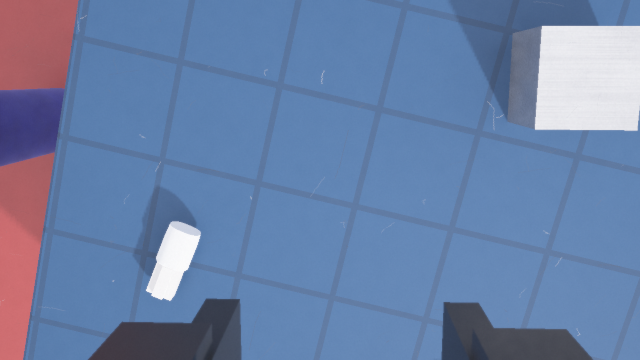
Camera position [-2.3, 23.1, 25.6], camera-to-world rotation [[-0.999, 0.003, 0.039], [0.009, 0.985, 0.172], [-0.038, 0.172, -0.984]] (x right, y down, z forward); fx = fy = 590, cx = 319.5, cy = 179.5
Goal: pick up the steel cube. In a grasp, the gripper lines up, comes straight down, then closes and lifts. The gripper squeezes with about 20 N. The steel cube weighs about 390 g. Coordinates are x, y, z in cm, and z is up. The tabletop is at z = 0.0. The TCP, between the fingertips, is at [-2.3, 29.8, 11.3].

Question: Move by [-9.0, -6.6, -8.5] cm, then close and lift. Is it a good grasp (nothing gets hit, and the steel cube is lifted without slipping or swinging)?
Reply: Yes.

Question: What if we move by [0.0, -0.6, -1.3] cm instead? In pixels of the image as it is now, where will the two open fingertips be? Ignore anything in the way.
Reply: [249, 297] and [433, 299]

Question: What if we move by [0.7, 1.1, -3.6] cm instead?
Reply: [240, 321] and [400, 323]
